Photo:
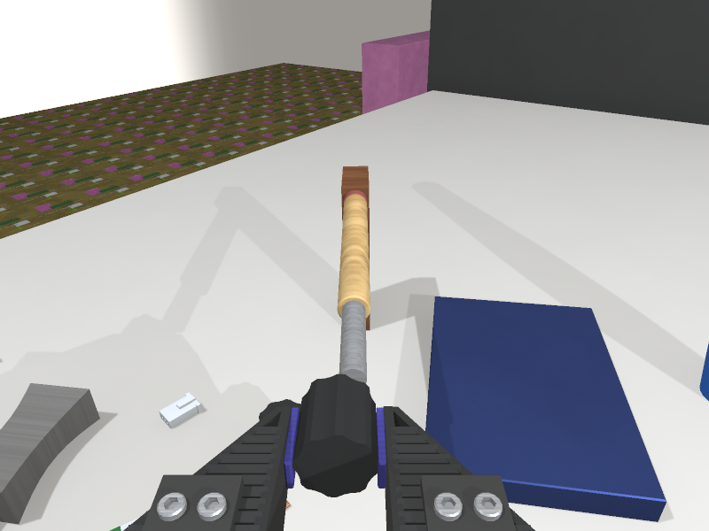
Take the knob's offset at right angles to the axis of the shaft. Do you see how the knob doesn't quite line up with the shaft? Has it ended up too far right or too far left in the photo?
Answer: It's ended up too far left.

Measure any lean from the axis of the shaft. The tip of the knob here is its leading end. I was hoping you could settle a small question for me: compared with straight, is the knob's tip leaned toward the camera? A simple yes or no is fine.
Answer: No

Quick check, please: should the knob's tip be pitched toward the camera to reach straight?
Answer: Yes
